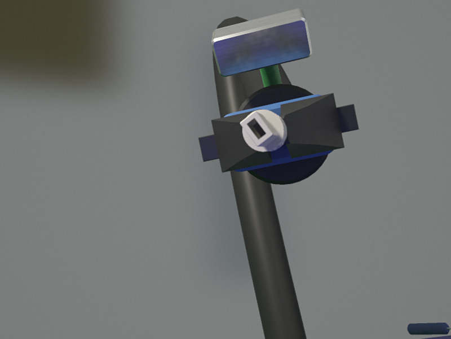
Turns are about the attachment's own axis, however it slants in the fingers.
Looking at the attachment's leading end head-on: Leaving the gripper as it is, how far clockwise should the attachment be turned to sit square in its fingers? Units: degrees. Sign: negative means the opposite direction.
25.6
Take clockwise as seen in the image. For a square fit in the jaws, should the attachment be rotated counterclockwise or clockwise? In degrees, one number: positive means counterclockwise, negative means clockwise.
-25.6
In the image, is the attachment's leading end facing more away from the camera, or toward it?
toward
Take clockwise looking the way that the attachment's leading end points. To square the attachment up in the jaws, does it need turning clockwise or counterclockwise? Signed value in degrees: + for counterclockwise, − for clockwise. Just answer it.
25.6
